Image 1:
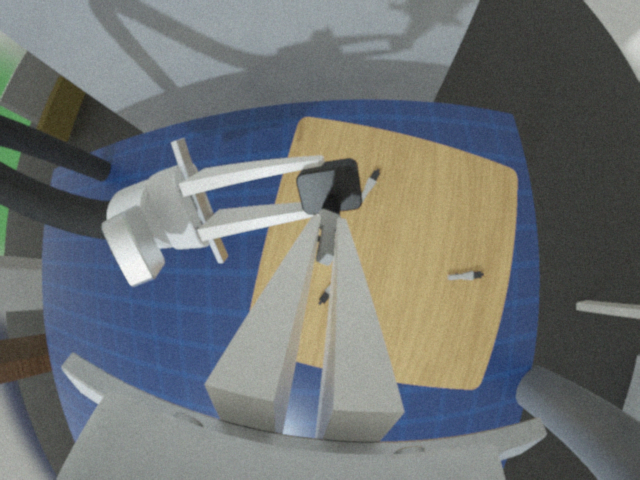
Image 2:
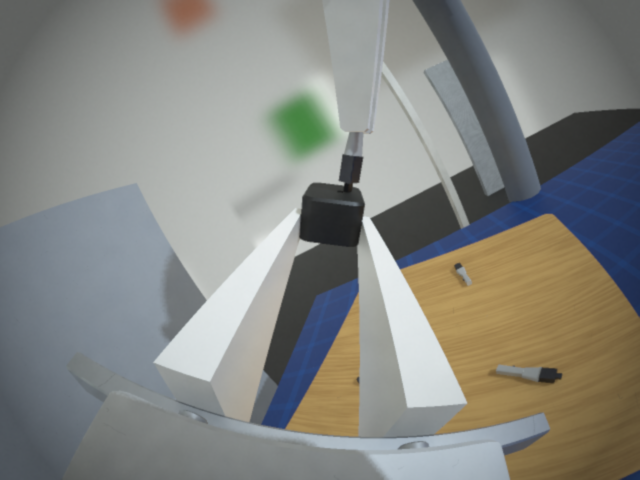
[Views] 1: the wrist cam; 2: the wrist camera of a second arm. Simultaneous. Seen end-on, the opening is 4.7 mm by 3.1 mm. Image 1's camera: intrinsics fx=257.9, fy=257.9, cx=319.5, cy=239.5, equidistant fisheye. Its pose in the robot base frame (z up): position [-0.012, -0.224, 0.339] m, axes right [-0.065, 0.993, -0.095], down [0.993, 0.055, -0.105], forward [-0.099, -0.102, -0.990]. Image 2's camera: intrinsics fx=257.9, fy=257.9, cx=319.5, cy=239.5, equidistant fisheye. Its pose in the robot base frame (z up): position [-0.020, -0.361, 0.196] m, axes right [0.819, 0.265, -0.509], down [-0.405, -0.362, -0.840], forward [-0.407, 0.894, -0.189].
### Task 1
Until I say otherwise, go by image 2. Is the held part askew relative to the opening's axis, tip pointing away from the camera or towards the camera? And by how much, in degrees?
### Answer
Towards, 1°
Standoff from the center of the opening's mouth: 0.2 mm
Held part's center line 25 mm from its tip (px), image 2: (355, 143)
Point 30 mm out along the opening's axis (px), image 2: (347, 132)
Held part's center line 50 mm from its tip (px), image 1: (325, 248)
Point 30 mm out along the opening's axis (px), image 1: (325, 218)
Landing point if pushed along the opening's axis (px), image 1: (331, 201)
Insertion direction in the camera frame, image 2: [-0.10, 0.91, 0.40]
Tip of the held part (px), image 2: (347, 191)
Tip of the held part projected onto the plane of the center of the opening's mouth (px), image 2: (347, 192)
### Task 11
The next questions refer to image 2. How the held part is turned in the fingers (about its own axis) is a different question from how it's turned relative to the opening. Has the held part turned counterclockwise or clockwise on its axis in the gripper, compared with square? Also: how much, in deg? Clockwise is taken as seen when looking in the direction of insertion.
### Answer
Hard to tell from this view: probably between 28° clockwise and 6° counterclockwise. I'd look again from closer, or from another side.
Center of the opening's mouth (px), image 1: (330, 196)
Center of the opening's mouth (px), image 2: (340, 191)
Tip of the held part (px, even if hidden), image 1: (331, 201)
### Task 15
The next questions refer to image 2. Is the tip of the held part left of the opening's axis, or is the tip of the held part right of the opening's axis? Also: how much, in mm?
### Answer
Right, 3.6 mm
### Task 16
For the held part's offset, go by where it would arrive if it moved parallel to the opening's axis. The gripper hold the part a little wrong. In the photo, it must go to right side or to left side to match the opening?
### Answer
Left side
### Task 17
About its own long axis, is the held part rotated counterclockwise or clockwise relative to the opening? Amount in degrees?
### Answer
Unclear from this view: probably between 57° clockwise and 23° clockwise. I'd look again from closer, or from another side.
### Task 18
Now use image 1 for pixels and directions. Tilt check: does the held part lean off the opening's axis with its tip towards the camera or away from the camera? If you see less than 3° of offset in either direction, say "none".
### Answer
none
